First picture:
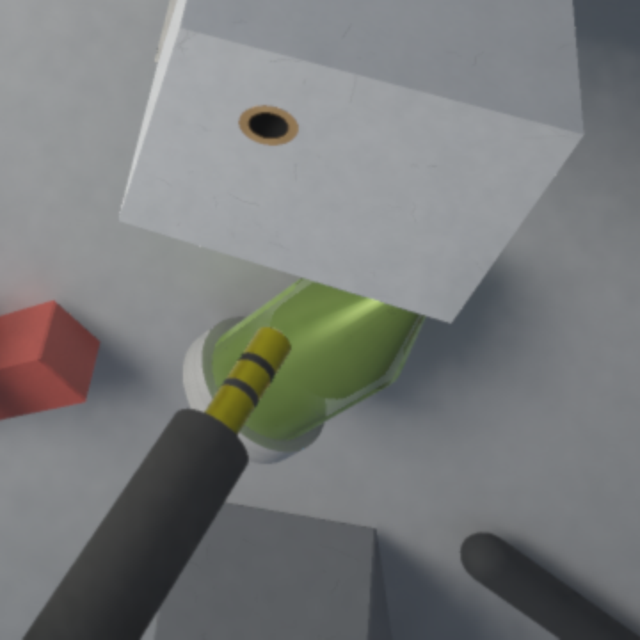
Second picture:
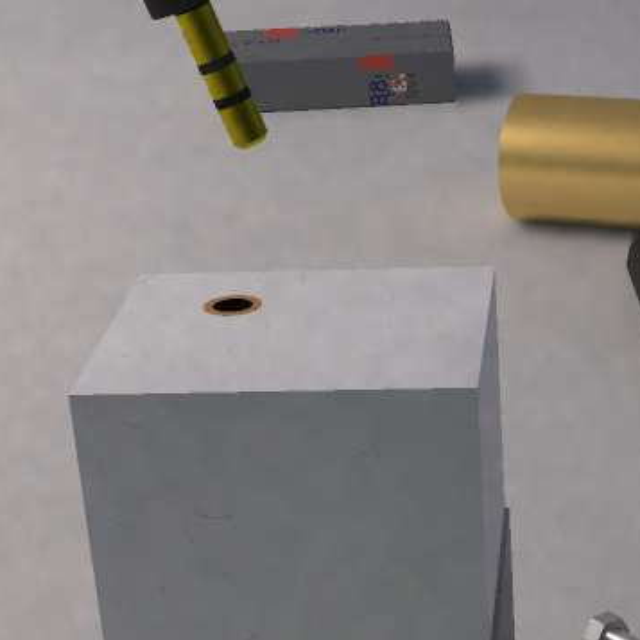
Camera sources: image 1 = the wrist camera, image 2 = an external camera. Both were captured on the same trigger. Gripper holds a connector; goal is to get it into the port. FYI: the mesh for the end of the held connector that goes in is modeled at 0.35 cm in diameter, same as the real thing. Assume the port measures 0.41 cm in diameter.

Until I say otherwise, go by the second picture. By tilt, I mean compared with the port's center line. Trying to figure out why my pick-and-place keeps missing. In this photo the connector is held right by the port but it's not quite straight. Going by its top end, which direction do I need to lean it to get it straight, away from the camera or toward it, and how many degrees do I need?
Toward the camera, 3°
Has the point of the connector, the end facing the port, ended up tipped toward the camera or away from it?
Toward the camera
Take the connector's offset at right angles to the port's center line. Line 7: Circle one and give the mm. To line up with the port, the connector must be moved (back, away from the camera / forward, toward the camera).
Back, away from the camera, 10 mm
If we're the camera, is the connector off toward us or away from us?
toward us
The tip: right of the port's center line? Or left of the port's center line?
right
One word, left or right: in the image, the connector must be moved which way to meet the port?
left
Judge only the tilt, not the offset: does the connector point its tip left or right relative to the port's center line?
right
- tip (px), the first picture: (276, 337)
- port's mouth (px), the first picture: (268, 125)
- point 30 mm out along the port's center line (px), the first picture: (230, 365)
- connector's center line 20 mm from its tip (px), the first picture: (178, 488)
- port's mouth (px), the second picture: (232, 305)
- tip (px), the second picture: (252, 143)
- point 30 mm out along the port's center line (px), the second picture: (202, 8)
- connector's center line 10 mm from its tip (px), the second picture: (208, 43)
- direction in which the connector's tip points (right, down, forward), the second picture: [0.37, 0.84, 0.40]
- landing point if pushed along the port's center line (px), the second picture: (271, 335)
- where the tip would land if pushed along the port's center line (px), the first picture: (295, 191)
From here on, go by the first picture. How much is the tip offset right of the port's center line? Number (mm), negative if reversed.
4
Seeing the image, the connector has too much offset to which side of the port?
The right
